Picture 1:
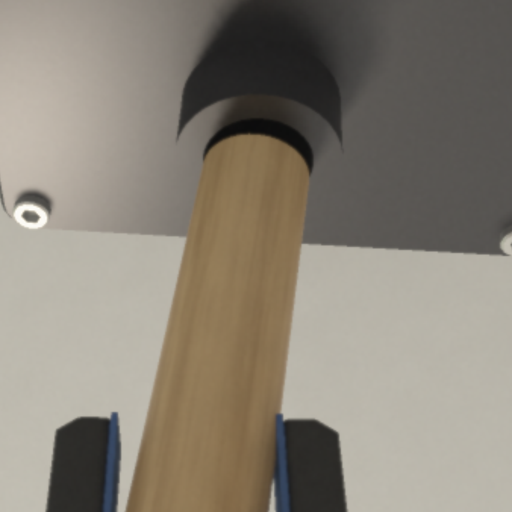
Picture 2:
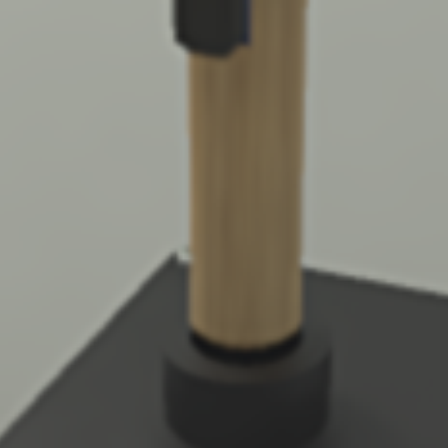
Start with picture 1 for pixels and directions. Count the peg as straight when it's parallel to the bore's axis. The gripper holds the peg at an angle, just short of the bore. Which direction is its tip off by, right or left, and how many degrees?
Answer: Right, 5 degrees
